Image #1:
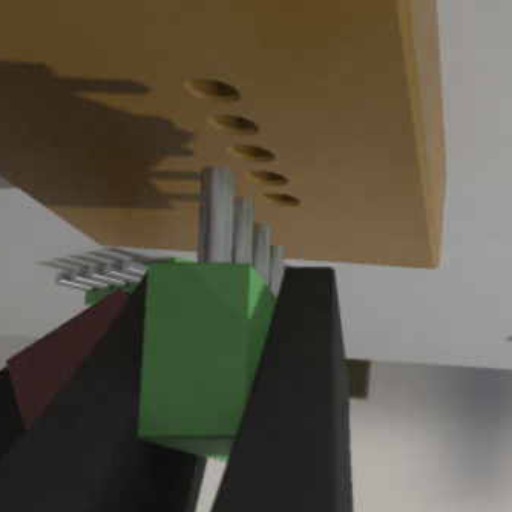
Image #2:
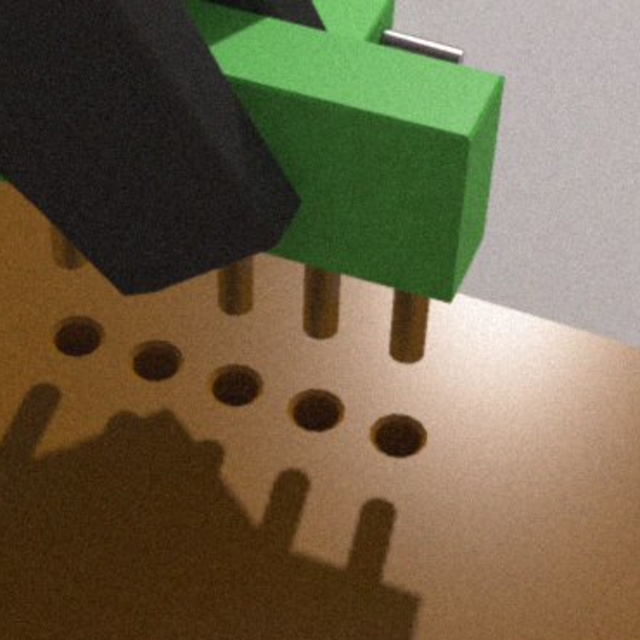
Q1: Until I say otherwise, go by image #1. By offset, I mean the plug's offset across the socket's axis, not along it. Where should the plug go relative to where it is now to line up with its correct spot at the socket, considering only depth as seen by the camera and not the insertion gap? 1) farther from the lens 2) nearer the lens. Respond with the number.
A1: 1
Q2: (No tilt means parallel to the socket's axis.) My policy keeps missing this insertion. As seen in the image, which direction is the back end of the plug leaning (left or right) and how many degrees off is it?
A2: Right, 3 degrees
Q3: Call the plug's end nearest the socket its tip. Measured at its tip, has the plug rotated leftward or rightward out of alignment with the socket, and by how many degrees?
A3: Leftward, 3°
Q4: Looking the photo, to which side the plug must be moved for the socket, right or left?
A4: Left
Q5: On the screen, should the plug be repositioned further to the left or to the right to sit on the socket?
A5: It should be repositioned further to the left.
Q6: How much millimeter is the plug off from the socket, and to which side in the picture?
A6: 1.4 mm to the right
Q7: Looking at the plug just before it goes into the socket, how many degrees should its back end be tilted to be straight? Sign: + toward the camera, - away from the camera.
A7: -3°
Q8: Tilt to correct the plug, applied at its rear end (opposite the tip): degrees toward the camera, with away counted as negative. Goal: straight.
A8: -3°
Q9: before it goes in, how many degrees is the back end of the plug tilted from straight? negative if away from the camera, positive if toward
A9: +3°
